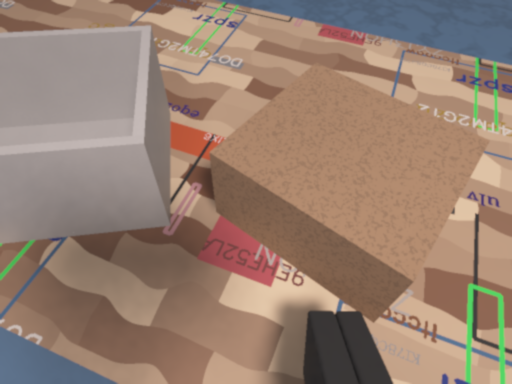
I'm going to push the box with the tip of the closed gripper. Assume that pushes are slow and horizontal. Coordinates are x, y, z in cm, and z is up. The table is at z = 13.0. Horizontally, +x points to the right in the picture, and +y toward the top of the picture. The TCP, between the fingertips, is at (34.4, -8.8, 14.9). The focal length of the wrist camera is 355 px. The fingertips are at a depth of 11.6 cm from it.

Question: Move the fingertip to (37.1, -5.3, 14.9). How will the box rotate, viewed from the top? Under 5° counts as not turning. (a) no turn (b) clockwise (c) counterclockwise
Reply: c

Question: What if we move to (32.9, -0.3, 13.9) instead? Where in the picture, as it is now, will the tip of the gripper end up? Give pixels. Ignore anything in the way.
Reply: (275, 165)

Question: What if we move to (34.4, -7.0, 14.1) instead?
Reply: (321, 298)

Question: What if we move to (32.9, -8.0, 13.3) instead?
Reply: (280, 331)
